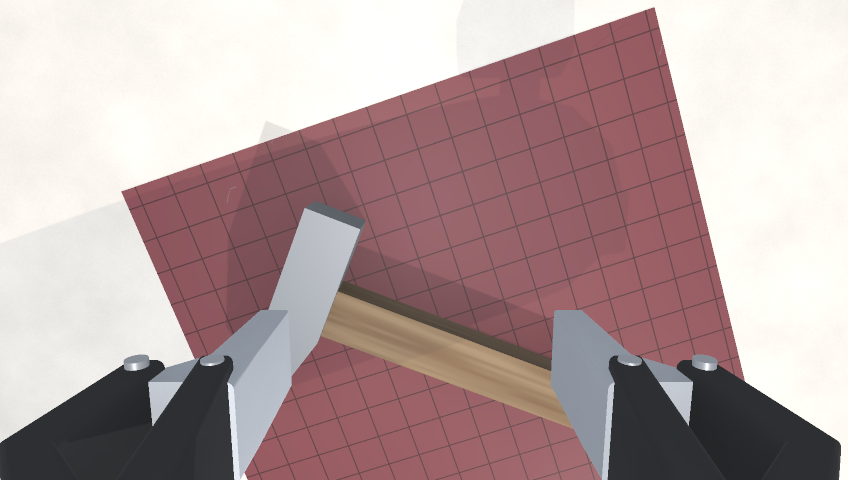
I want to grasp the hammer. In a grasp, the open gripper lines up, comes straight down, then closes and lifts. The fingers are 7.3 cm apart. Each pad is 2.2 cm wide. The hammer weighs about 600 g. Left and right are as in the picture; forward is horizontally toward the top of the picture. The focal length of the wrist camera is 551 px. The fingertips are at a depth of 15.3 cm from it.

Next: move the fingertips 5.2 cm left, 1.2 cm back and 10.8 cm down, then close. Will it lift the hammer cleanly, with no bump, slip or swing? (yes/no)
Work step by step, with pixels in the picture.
Open fingertips: [235, 286] and [389, 286]
Their height above the table: 3.8 cm
Way in: clear.
Between the pads: nothing. They close 1.0 cm short of it.
Answer: no

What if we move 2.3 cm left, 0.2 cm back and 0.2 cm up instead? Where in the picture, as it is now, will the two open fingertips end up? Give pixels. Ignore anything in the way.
[206, 357] and [471, 357]

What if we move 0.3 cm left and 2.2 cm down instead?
[296, 322] and [525, 322]
